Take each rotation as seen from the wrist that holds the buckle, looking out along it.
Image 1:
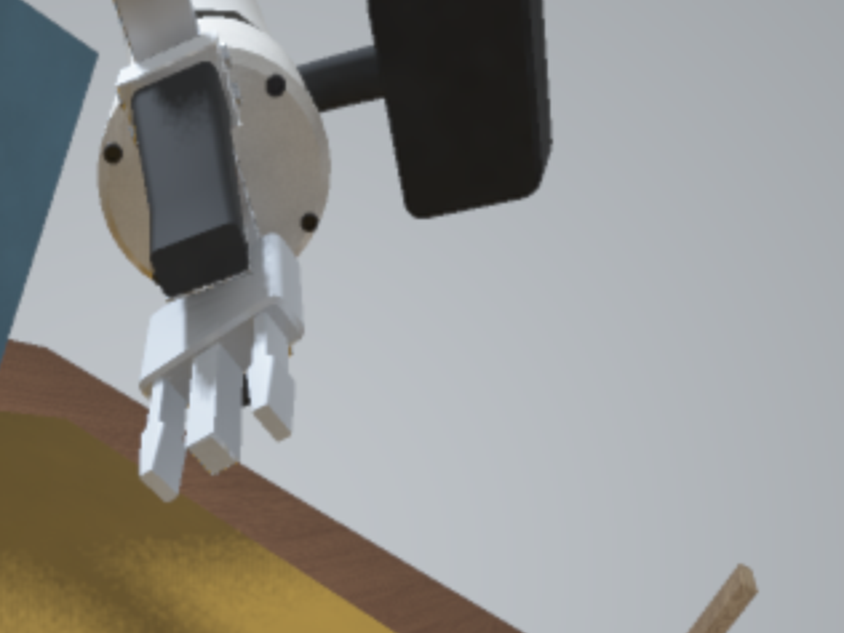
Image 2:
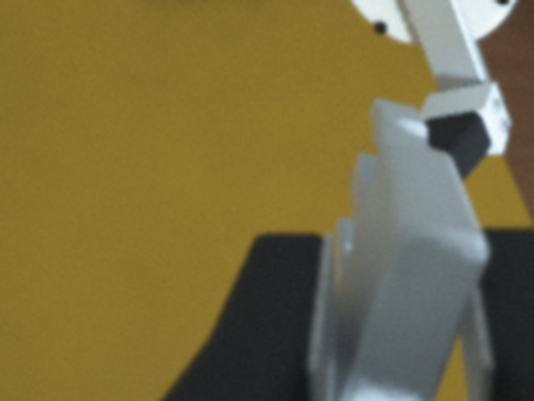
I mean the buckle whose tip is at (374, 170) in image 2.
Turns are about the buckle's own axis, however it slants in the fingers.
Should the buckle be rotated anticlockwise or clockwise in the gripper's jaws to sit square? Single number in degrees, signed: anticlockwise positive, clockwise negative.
18
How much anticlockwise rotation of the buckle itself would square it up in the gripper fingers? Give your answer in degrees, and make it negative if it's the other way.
18
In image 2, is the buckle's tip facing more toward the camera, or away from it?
away
